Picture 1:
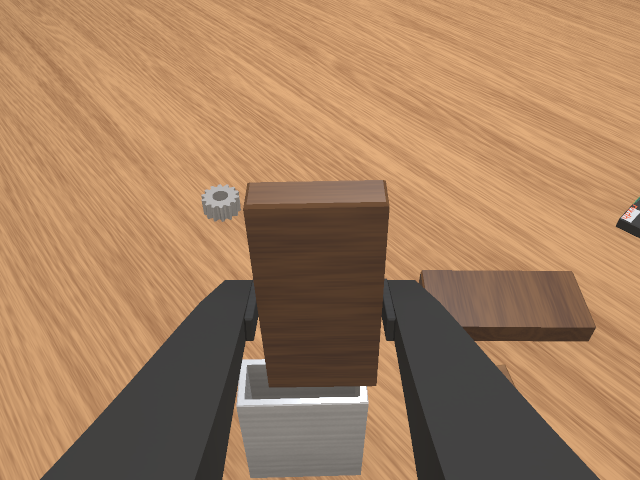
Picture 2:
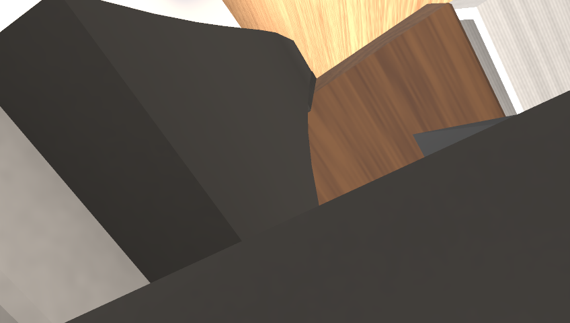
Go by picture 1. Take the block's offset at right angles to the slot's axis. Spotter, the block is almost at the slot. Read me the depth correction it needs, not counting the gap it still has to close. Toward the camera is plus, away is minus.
+1.6 mm
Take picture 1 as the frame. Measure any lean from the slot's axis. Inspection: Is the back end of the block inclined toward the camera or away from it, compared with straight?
The back end is inclined 2° away from the camera.
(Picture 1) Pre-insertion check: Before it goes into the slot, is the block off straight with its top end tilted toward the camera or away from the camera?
Its top end is tilted 2° away from the camera.
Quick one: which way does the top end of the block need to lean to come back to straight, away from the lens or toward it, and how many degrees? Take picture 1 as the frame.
Toward the lens, 2°
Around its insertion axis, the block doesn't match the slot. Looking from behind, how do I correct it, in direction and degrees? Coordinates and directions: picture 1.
Counter-clockwise by 2°
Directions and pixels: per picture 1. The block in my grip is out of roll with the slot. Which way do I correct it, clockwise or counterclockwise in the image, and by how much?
Counterclockwise, by 2°.
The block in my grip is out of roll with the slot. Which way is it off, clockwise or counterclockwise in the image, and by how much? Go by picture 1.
Clockwise, by 2°.
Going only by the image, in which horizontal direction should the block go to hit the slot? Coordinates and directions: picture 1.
Leftward
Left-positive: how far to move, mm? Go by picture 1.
6.7 mm
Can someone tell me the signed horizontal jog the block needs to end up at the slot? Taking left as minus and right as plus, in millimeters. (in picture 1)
-6.7 mm
